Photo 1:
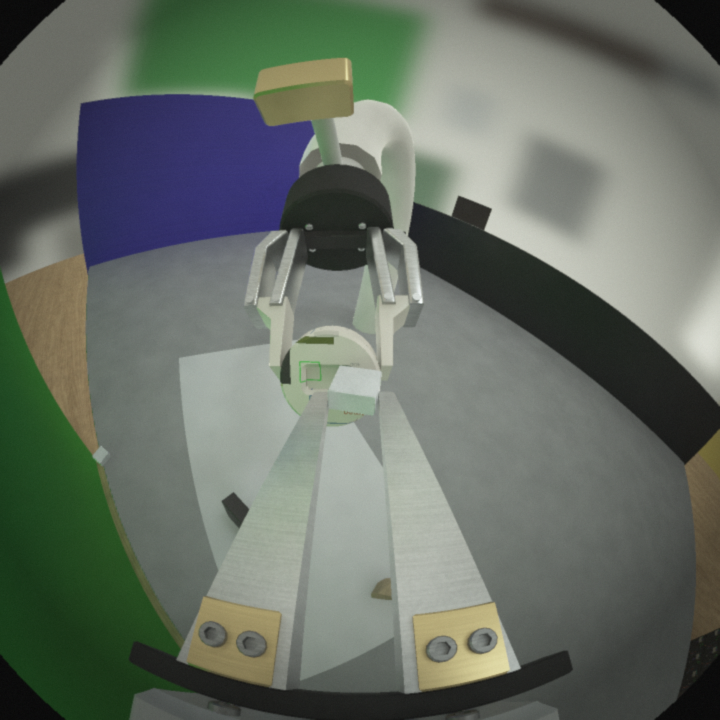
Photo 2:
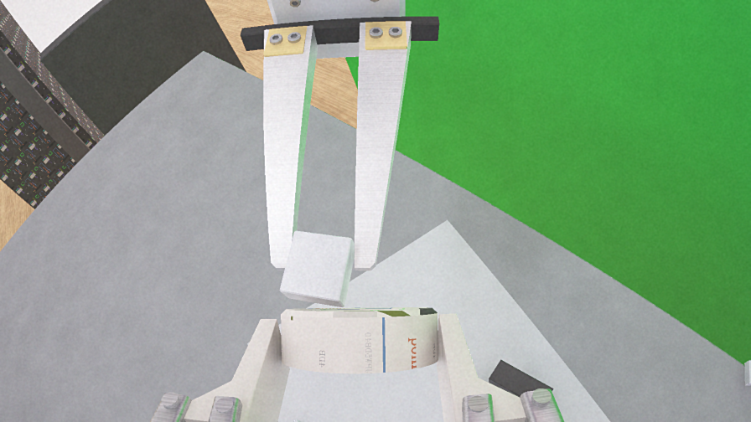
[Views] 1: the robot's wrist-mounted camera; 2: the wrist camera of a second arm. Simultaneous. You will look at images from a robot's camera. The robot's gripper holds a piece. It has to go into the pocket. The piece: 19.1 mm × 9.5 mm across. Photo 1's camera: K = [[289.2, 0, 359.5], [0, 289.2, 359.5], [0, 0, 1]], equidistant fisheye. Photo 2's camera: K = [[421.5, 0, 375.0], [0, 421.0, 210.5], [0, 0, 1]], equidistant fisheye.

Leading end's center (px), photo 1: [359, 376]
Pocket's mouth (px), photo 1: [327, 380]
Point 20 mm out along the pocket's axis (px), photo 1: [322, 397]
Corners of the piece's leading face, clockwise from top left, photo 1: [339, 364], [381, 370], [379, 388], [338, 382]
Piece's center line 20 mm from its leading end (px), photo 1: [351, 403]
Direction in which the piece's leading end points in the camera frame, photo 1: [0.17, -0.46, 0.87]
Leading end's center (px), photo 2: [312, 299]
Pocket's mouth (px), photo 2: [361, 309]
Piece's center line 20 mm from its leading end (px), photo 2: [325, 239]
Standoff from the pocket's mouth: 3.0 mm
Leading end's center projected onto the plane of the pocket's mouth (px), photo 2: [312, 309]
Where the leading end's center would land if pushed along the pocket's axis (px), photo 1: [359, 374]

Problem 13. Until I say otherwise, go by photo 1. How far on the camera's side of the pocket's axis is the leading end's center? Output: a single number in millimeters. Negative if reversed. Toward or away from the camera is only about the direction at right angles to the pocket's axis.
5.0

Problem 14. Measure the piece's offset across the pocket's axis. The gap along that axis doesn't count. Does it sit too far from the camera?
No.

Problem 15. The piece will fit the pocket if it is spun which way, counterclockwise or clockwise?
counterclockwise

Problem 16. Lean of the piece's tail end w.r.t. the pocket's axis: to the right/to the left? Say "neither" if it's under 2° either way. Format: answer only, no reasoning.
Left

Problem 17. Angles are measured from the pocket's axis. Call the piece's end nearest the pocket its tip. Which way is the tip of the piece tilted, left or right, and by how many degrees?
Right, 8 degrees

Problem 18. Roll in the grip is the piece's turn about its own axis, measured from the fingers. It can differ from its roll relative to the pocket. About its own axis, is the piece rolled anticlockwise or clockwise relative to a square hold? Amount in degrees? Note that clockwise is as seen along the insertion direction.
Clockwise, 3°

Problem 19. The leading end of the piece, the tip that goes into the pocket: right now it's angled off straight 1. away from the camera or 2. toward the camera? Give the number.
2

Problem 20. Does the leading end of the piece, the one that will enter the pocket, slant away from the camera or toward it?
toward

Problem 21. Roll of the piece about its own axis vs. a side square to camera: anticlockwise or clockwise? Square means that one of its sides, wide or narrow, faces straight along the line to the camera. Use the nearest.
Anticlockwise
